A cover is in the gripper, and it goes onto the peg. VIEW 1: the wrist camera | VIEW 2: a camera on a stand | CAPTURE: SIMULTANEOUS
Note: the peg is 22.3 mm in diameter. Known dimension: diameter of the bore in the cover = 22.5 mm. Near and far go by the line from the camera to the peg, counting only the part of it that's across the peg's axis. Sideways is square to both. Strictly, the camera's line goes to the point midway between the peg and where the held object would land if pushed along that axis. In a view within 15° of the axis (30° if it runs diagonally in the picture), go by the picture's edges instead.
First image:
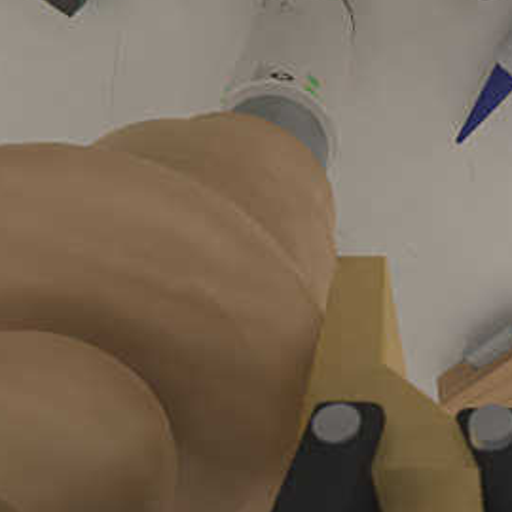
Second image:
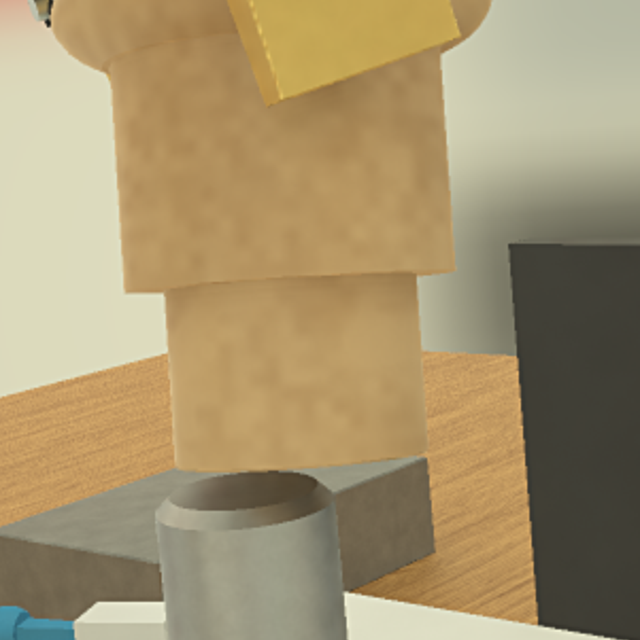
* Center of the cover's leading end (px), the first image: [242, 203]
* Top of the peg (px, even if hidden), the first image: [250, 237]
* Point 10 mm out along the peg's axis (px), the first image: [242, 264]
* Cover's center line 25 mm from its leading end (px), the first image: [192, 263]
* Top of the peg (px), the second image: [243, 490]
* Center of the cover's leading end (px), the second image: [302, 459]
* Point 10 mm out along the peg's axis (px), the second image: [235, 411]
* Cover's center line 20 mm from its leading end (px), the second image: [291, 299]
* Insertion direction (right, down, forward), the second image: [0.09, 0.99, 0.13]
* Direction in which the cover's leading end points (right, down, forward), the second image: [0.07, 1.00, -0.03]
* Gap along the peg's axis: 2.7 mm
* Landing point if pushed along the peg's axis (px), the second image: [304, 480]
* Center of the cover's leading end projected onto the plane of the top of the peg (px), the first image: [244, 196]
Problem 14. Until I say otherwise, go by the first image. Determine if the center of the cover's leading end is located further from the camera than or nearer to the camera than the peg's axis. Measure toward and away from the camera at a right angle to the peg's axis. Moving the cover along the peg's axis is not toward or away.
Nearer
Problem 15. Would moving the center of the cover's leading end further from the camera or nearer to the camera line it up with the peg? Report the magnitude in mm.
Further, 7.4 mm
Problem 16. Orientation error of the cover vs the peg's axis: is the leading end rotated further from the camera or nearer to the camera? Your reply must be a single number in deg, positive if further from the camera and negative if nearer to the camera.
1
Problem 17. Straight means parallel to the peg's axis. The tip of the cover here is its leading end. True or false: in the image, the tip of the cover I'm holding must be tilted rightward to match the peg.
False
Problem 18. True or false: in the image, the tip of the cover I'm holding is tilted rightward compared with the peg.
True
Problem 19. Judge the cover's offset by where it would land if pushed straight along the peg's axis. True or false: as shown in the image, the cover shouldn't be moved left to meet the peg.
True
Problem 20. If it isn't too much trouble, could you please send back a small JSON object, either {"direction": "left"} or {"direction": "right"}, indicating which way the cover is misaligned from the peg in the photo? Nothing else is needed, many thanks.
{"direction": "left"}
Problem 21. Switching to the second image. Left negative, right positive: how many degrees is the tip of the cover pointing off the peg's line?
-2°
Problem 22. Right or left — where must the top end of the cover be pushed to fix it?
It must be pushed to the left.
